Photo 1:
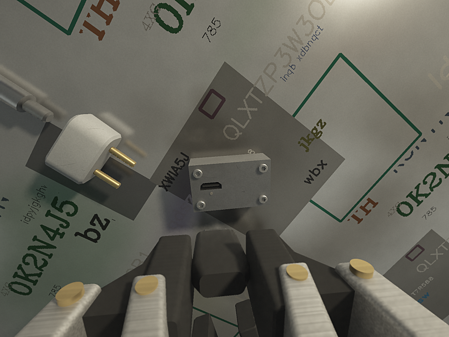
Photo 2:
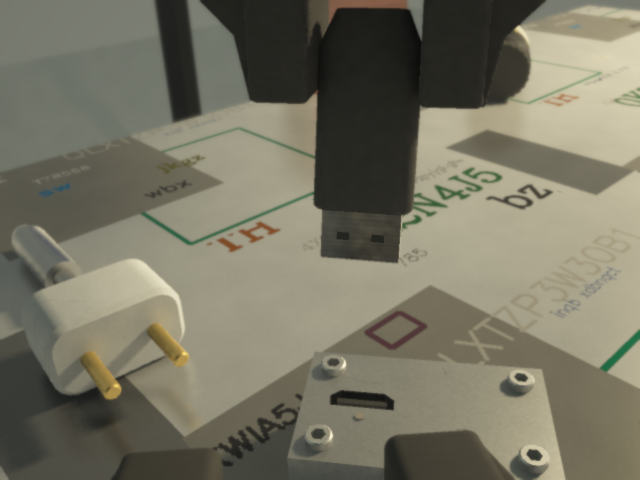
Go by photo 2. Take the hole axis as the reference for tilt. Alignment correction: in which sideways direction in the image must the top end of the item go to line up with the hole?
Left

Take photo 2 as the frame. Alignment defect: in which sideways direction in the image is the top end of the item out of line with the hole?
Right

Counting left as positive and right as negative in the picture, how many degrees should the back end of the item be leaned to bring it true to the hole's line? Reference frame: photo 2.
3°

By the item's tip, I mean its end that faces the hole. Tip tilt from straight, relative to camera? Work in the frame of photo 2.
17° toward the camera.

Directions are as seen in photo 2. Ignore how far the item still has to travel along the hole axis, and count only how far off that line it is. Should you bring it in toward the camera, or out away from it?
Out away from it

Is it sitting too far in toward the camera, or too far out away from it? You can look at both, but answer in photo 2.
Too far in toward the camera

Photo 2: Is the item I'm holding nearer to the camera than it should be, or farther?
It's nearer than it should be.
